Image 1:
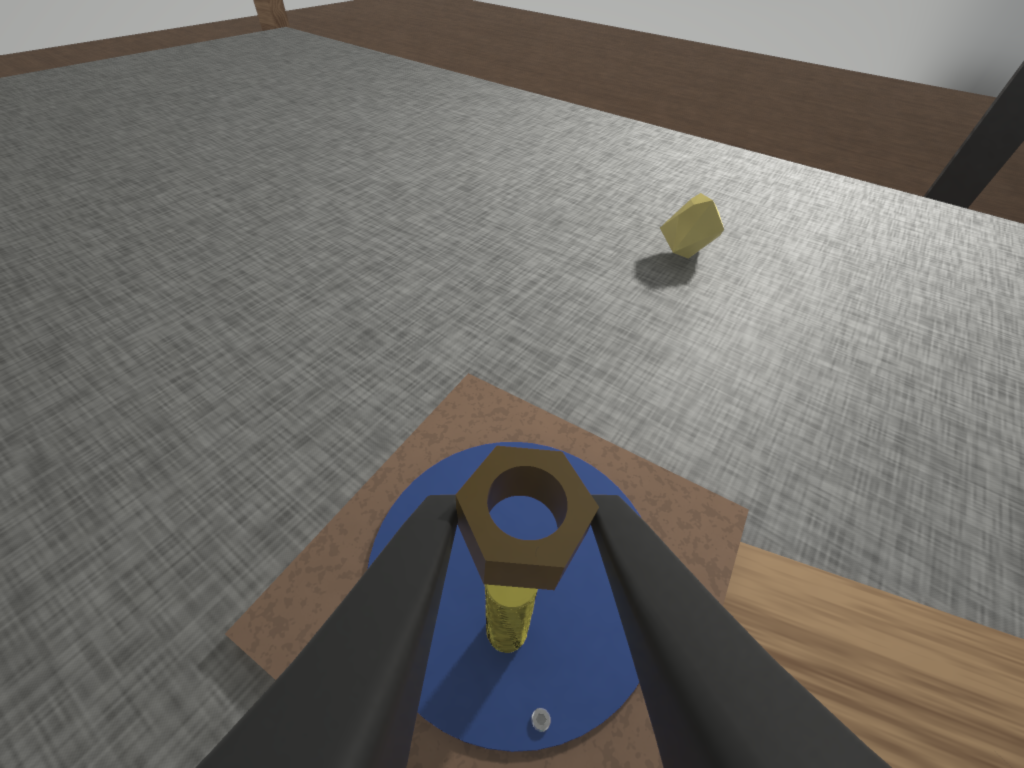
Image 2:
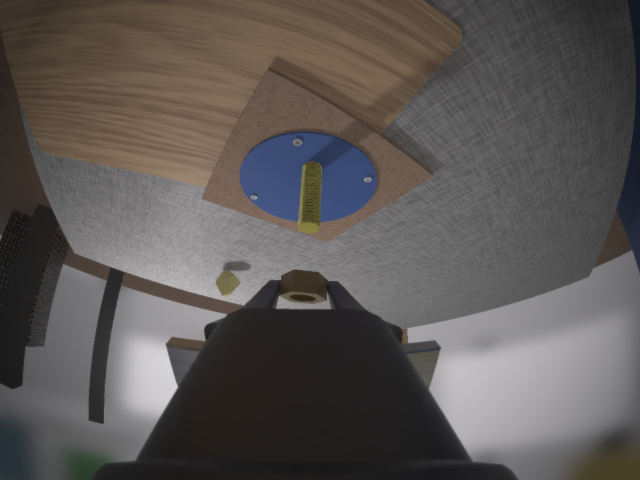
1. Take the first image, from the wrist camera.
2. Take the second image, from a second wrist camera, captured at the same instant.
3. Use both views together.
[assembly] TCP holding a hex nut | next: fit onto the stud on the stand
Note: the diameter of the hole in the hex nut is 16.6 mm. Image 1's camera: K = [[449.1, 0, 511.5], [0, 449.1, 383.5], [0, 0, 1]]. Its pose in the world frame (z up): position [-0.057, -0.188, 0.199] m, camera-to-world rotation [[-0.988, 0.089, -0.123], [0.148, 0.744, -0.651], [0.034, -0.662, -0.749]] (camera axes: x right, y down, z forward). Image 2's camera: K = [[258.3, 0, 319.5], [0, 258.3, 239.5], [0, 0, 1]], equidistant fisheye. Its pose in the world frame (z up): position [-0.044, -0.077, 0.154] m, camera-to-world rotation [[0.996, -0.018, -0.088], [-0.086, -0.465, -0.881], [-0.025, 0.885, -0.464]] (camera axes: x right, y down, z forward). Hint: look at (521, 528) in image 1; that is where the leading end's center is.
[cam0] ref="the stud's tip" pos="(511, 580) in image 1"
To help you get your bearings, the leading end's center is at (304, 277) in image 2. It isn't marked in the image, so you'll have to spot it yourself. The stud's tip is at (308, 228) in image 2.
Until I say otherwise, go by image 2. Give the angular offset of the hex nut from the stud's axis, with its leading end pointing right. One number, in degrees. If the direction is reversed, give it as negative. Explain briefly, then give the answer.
Leading end at (304, 277)
10 mm back along its center line: (303, 292)
If it were straight, that would be at (304, 292)
The difference has a component of 0.6 px left
At about 1.63 px/mm, that's 0.6 / 1.63 = 0.4 mm
Its back end leans asin(0.4 / 10) = 2° that way, so its leading end points right
=> 2
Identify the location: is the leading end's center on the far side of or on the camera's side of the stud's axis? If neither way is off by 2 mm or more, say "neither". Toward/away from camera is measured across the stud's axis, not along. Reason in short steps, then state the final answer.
Image 2: leading end at (304, 277), stud at (308, 228)
Image 1: leading end at (521, 528), stud at (511, 580)
Let g be the gap along the axis, d the offset away from image 2's camera, and s the offset to the right in image 2
s ≈ -1.0 mm
In image 2 it looks 30.9 mm out along the axis: 0.86 g + 0.5 d = 30.9
In image 1 it looks 10.8 mm out along the axis: 0.31 g + 0.95 d - 0.09 s = 10.8
Solving: g = 36.3 mm, d = -0.6 mm
=> neither
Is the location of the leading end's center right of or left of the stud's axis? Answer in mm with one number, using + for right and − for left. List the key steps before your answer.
Leading end at (304, 277), stud at (308, 228)
Gap along the axis ≈ 35.9 mm
Pushed straight on, it lands at (307, 227)
Its miss has a component of 1.5 px left
Scale that way ≈ 1.45 px/mm
Offset = 1.5 / 1.45 = 1.0 mm
=> -1.0
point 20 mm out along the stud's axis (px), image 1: (514, 553)
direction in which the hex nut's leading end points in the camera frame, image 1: [-0.07, 0.66, 0.74]
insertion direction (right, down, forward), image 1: [-0.03, 0.66, 0.75]
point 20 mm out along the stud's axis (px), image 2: (307, 254)
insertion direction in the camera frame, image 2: [0.03, -0.89, 0.46]
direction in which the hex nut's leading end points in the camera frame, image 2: [0.06, -0.88, 0.46]
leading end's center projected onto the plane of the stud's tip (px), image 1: (515, 581)
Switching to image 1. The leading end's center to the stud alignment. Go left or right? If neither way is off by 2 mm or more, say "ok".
ok
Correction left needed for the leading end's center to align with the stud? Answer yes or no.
yes
